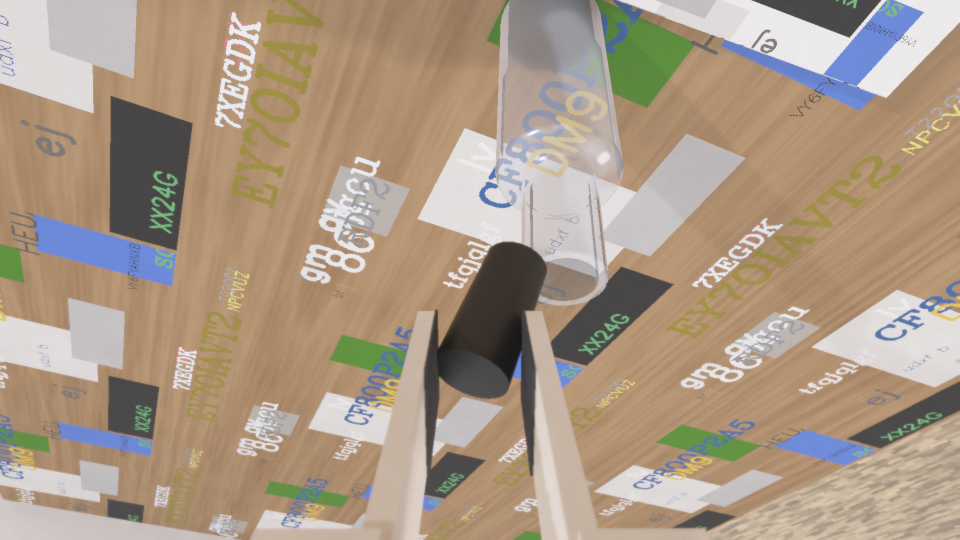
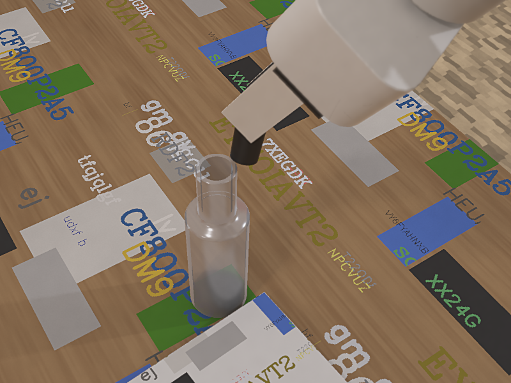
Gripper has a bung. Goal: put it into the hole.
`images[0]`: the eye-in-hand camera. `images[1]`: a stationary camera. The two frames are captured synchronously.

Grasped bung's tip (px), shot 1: [516, 264]
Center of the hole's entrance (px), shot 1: [564, 280]
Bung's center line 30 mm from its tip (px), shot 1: [474, 364]
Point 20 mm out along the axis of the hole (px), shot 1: [568, 346]
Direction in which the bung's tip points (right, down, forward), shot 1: [0.33, -0.71, 0.62]
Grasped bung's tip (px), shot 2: [244, 157]
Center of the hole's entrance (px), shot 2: [216, 168]
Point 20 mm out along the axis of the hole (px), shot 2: [215, 141]
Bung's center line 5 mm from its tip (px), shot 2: [245, 149]
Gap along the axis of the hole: 2.8 mm
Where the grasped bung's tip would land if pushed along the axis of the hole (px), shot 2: [244, 161]
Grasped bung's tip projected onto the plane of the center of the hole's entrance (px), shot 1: [516, 255]
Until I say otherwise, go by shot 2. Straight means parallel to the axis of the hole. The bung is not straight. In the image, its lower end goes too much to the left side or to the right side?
left
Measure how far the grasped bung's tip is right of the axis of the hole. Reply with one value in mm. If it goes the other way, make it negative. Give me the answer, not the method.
14.4
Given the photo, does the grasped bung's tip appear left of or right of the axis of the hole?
Right
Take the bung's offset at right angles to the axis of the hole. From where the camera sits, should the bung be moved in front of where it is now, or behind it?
in front
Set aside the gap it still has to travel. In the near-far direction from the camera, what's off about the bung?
It's too far from the camera.
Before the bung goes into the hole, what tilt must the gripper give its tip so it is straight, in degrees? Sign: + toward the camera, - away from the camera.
-14°
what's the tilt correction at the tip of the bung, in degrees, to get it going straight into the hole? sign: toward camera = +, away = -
-14°
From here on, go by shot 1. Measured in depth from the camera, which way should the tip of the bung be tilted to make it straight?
Toward the camera
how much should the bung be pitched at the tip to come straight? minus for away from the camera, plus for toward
+2°
